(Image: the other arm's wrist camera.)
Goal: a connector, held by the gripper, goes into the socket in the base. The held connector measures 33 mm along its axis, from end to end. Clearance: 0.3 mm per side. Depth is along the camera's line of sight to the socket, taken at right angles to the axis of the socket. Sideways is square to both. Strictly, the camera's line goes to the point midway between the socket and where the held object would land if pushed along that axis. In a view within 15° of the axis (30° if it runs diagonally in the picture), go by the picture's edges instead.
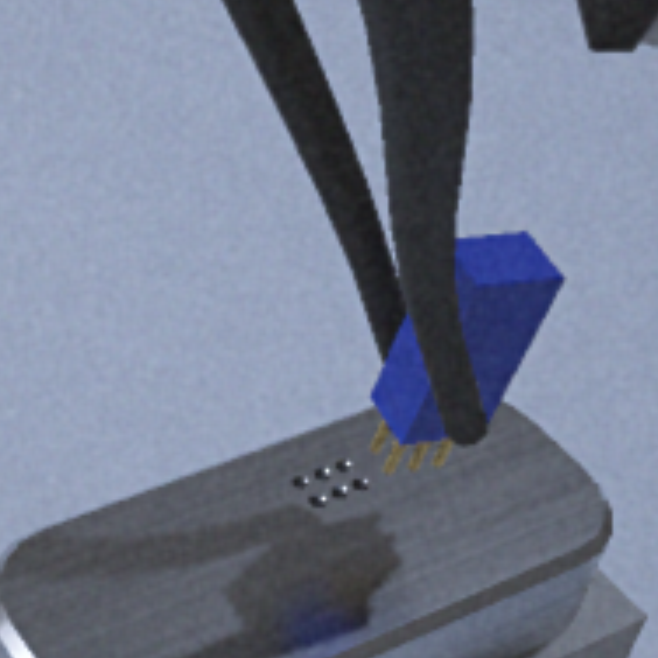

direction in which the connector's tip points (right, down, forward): [-0.15, 0.76, 0.63]

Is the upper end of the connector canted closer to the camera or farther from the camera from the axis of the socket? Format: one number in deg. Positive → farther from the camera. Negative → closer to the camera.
0
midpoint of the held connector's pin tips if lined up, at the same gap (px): [346, 425]

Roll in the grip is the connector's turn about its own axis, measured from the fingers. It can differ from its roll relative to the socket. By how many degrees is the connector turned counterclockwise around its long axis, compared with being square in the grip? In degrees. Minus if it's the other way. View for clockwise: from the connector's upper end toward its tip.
1

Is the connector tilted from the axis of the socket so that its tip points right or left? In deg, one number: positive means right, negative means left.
-6

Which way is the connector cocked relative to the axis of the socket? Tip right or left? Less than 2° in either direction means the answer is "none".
left
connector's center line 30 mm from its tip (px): [492, 279]

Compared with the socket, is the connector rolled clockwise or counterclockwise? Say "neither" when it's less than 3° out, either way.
clockwise
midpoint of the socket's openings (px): [330, 483]
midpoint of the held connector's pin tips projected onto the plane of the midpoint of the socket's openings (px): [387, 514]
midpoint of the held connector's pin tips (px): [405, 456]
